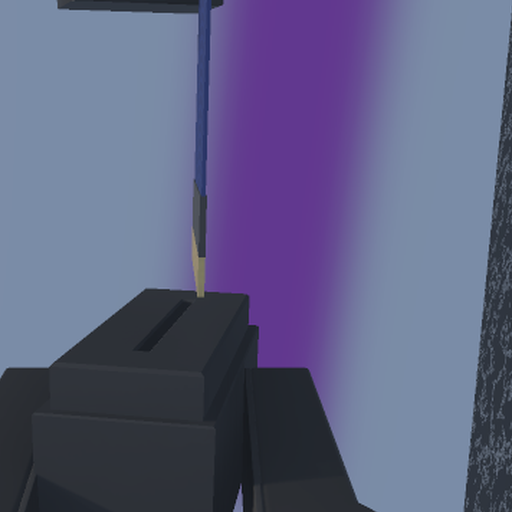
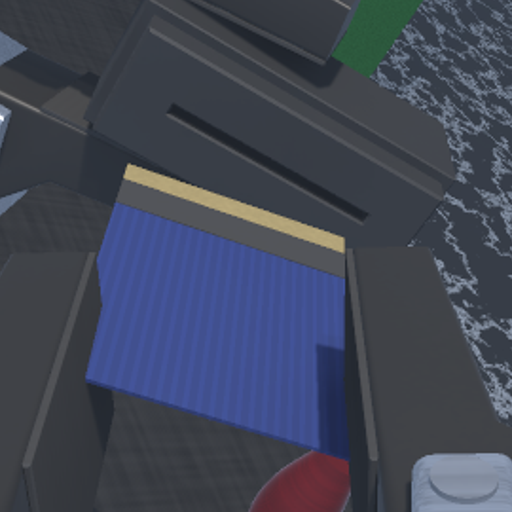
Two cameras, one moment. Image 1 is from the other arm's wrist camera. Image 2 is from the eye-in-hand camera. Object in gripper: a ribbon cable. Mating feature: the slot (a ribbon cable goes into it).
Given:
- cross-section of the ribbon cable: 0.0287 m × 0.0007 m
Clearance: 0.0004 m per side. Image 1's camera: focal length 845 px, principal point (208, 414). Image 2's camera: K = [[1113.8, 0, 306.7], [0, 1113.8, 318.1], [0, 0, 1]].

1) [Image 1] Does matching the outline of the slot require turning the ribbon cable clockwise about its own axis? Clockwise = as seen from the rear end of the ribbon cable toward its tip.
Yes
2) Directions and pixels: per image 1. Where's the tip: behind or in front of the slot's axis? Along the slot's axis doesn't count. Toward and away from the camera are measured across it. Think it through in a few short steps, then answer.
Image 1: tip at (197, 273), slot at (168, 321)
Image 2: tip at (237, 203), slot at (271, 166)
Let g be the gap along the axis, d the offset away from image 1's camera, and s the offset to the right in image 1
s ≈ 3.4 mm
In image 1 it looks 5.7 mm out along the axis: 0.98 g + 0.22 d = 5.7
In image 2 it looks -3.9 mm across the axis (right is positive): 0.96 d - 0.29 s = -3.9
Solving: g = 6.5 mm, d = -3.0 mm
=> In front
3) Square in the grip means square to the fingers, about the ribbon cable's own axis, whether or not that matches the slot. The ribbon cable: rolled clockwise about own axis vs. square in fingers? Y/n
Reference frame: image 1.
Yes
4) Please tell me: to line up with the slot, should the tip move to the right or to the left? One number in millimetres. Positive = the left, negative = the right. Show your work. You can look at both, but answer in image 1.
Tip at (197, 273), slot at (168, 321)
Gap along the axis ≈ 6.6 mm
Pushed straight in, it lands at (195, 327)
Its miss has a component of 27.6 px to the right
Scale that way ≈ 8.15 px/mm
Offset = 27.6 / 8.15 = 3.4 mm
=> 3.4
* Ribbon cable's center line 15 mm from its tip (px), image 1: (200, 140)
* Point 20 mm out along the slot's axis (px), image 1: (170, 153)
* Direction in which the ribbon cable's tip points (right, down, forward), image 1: [-0.03, 0.95, 0.32]
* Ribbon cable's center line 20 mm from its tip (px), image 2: (226, 287)
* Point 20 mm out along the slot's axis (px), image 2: (265, 242)
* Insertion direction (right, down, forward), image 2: [0.01, -0.55, 0.83]
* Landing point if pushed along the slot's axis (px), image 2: (240, 180)
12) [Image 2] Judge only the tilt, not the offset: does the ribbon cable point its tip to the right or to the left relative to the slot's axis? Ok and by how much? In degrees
0°
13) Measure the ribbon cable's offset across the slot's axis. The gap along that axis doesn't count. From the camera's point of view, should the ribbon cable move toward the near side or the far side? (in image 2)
Toward the near side.
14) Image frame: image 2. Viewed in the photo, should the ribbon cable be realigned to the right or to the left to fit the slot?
Right
